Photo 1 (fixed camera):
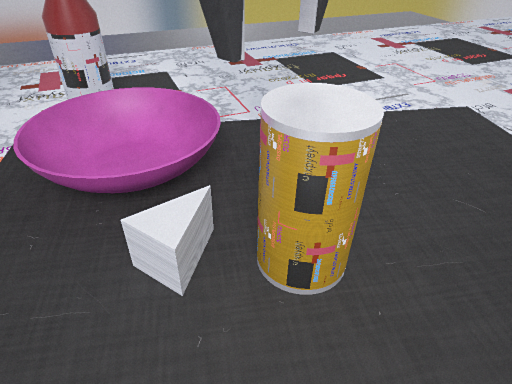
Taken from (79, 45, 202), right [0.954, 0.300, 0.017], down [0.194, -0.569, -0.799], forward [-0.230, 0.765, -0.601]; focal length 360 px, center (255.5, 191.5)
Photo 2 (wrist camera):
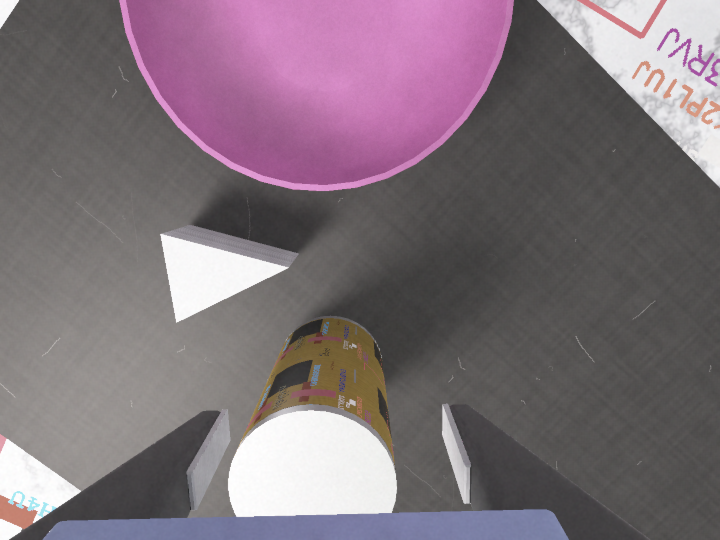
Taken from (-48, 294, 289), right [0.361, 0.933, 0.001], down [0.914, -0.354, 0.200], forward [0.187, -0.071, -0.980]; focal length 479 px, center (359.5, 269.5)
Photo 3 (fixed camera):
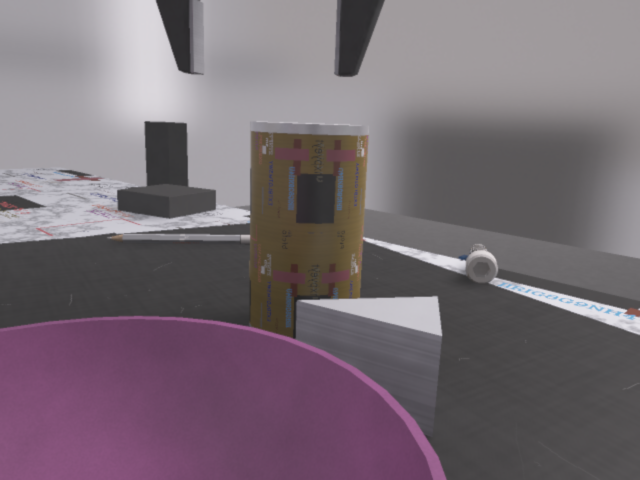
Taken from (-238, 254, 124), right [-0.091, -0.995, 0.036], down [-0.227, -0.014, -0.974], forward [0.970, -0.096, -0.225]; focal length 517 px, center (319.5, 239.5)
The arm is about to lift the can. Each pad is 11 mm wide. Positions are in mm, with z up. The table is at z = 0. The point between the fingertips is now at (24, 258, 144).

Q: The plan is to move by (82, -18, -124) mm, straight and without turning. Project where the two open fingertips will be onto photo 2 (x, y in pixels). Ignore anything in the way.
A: (310, 443) and (424, 440)

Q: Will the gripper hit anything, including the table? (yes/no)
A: yes

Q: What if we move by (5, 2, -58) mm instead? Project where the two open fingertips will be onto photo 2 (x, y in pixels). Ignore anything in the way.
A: (272, 365) and (428, 361)

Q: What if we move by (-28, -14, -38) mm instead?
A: (194, 327) and (369, 323)

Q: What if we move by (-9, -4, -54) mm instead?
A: (245, 346) and (405, 341)
